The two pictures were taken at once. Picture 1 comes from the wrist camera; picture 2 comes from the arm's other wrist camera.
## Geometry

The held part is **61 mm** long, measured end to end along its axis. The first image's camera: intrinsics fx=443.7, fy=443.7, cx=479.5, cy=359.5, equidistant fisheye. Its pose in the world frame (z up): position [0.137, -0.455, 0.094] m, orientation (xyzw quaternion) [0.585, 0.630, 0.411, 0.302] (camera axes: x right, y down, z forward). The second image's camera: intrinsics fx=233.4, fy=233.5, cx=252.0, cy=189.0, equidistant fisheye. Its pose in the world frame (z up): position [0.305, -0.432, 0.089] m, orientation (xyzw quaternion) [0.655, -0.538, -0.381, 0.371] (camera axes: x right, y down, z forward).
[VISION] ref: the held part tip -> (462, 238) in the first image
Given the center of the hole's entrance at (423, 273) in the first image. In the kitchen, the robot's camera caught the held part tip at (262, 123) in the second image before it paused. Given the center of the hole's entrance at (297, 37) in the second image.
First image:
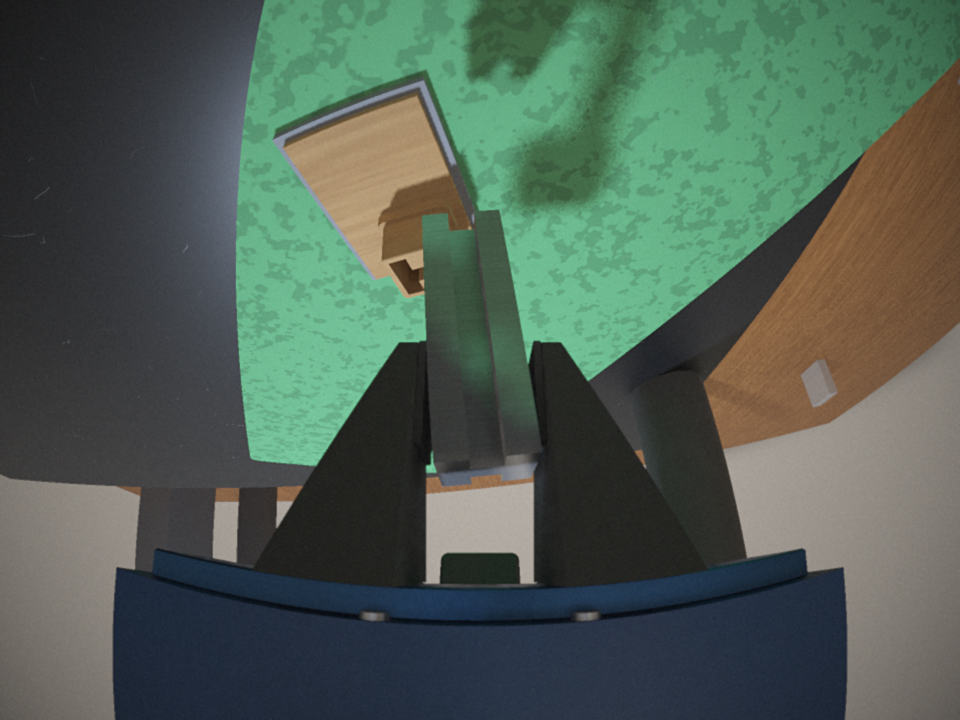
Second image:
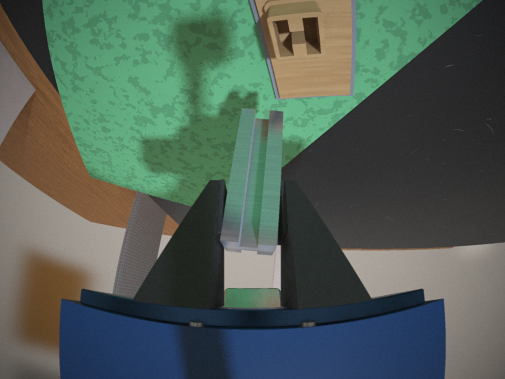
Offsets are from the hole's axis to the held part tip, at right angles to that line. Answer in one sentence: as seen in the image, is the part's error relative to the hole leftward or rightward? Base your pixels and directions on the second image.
Its error is leftward.
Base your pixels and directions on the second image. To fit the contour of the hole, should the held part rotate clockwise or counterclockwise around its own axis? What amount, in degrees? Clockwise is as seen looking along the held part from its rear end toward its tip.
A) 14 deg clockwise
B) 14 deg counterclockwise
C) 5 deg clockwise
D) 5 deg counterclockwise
B
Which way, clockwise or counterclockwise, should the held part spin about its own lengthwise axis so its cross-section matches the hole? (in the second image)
Counterclockwise
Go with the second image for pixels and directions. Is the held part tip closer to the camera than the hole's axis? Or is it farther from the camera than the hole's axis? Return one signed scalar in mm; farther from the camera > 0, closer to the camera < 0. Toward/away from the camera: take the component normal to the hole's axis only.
36.7
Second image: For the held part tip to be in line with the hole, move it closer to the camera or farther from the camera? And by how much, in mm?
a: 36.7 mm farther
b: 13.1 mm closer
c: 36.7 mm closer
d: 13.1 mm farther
c
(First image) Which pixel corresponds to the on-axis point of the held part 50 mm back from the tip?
(481, 419)
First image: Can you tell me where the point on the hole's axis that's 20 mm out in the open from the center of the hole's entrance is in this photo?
(425, 319)
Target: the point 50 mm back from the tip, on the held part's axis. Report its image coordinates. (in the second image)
(251, 221)
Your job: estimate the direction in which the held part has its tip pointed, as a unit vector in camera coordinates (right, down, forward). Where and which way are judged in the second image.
[0.10, -0.89, 0.44]
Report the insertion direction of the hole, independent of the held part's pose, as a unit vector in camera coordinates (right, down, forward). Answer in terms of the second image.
[0.10, -0.89, 0.44]
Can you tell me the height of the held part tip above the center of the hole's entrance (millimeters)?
21.2 mm
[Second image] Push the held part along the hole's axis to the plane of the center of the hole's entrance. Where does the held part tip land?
(264, 95)
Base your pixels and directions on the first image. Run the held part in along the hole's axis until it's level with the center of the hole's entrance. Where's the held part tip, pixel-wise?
(456, 188)
